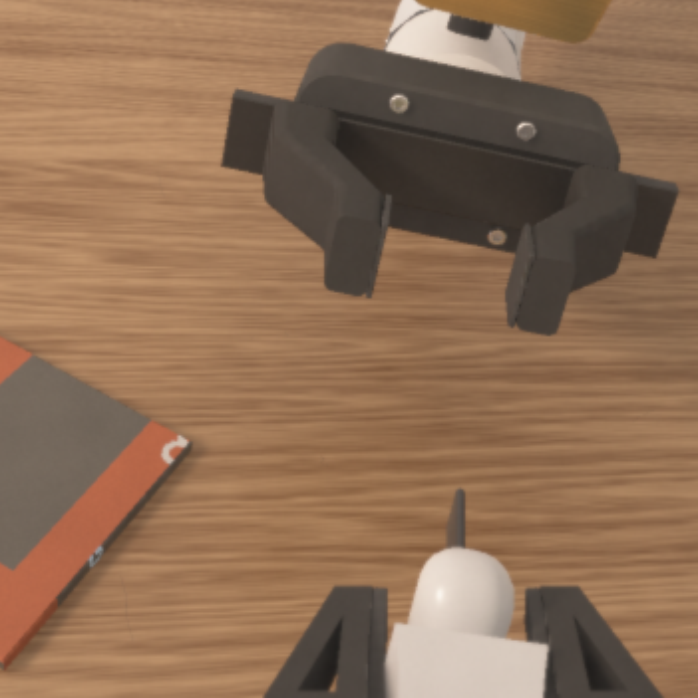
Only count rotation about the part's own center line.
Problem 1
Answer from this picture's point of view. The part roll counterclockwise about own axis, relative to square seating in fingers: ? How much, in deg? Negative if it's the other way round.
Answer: -10.0
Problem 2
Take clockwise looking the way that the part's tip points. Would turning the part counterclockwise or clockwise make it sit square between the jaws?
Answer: counterclockwise
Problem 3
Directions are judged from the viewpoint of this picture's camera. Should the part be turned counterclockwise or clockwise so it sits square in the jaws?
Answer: counterclockwise
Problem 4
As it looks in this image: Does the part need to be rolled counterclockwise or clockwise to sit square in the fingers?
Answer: counterclockwise
